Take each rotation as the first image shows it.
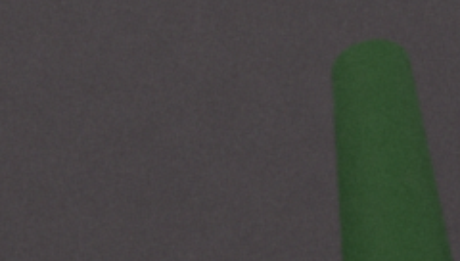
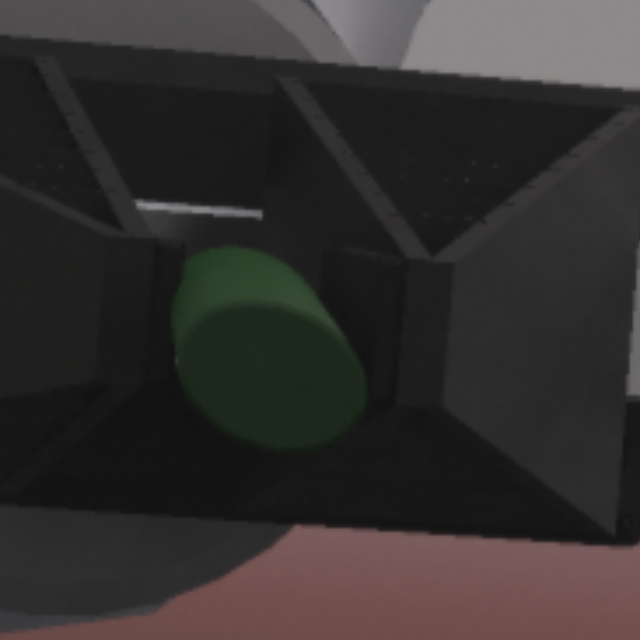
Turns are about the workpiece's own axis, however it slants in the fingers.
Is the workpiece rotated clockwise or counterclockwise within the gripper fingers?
Counterclockwise
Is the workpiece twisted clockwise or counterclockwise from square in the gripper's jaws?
Counterclockwise
